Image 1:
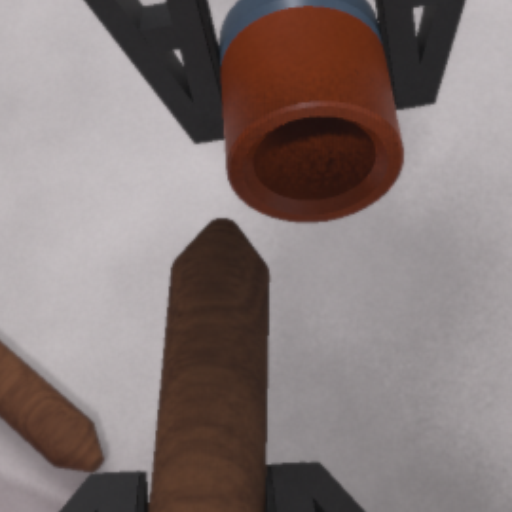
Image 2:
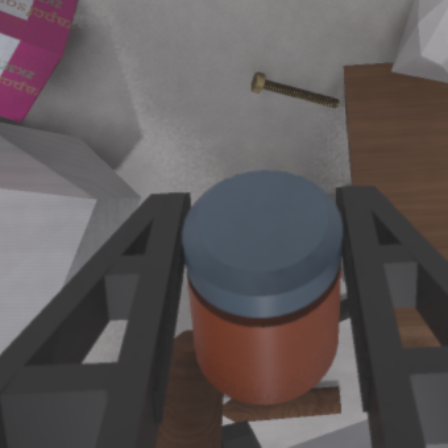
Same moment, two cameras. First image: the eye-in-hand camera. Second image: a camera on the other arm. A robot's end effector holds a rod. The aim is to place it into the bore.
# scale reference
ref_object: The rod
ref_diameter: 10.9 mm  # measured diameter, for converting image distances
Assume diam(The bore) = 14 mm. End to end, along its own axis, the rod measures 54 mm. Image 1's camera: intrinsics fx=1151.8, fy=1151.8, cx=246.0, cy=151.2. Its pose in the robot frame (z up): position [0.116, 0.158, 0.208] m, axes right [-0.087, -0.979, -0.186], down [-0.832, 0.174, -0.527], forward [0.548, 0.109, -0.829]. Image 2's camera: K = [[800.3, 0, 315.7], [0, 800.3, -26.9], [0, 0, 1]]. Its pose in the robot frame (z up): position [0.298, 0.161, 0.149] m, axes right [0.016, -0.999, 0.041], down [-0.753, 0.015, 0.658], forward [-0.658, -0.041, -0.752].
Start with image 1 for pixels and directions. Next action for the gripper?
Tilt the rod's rear end 4.6° right, pivoting on its tip. Shift the rod 11.1 mm right and 4.1 mm closer to the camera. Then slide it straight in.
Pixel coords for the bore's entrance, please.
(315, 167)
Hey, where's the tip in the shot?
(222, 228)
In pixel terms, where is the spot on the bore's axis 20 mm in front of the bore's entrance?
(334, 313)
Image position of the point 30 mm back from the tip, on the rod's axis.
(209, 470)
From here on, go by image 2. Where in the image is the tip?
(189, 340)
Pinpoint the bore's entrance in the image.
(267, 336)
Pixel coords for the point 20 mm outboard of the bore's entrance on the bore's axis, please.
(270, 417)
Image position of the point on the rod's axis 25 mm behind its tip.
(187, 439)
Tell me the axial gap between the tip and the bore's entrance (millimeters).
4.2 mm
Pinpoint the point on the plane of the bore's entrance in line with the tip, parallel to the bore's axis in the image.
(186, 322)
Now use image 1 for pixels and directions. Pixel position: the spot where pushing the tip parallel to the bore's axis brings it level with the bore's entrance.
(221, 200)
